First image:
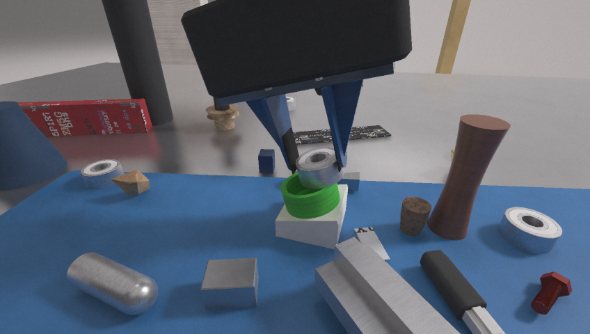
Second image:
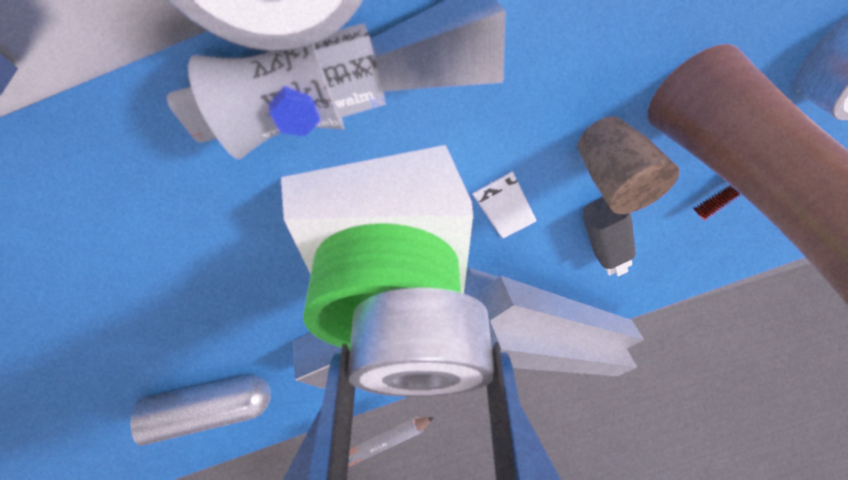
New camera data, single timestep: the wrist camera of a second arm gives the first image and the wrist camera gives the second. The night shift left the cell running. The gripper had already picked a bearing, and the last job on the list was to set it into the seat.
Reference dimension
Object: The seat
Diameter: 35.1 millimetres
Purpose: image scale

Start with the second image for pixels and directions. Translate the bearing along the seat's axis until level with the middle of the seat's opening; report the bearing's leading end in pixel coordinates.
(420, 314)

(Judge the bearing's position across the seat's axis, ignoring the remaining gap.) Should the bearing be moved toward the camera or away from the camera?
away from the camera

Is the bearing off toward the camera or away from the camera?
toward the camera

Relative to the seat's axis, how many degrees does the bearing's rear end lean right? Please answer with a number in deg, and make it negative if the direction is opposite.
0

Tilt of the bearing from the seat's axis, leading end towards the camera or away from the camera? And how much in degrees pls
Towards, 3°

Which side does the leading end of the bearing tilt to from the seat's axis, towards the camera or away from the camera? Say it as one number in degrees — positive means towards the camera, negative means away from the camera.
+3

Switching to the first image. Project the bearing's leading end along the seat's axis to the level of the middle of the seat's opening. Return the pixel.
(322, 176)

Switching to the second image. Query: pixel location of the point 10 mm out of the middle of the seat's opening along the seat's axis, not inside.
(382, 361)

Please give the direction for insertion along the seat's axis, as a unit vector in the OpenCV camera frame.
[-0.01, -0.80, 0.60]

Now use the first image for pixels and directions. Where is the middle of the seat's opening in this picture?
(307, 181)

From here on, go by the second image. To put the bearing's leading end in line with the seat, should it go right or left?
Left

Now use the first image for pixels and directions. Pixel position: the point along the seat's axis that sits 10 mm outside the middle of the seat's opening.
(304, 170)

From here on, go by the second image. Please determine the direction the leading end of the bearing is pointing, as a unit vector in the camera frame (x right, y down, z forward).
[-0.01, -0.83, 0.55]

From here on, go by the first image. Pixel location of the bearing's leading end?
(321, 175)

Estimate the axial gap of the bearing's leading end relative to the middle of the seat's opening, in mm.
1.1 mm

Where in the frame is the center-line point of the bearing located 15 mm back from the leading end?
(317, 158)

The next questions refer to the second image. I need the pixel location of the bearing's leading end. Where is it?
(420, 318)

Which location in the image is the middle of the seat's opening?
(384, 325)
